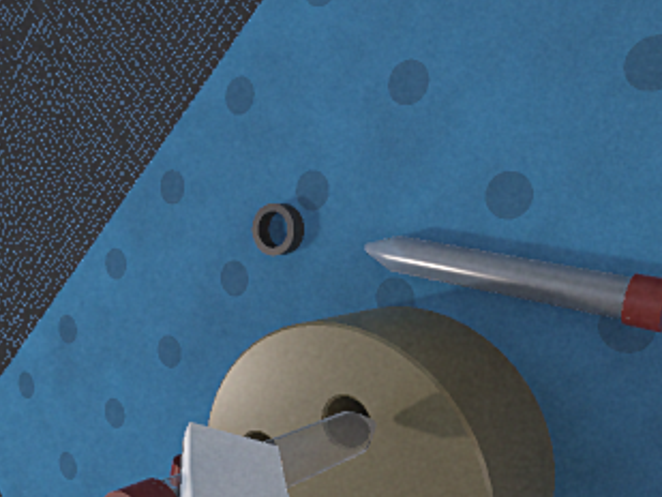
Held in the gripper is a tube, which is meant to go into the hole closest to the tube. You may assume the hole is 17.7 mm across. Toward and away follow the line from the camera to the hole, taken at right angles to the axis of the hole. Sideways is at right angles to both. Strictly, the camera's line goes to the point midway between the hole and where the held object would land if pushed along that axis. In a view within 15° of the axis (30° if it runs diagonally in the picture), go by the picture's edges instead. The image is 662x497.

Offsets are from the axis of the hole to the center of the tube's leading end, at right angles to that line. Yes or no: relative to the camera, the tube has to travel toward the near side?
No

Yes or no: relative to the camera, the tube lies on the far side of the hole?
No
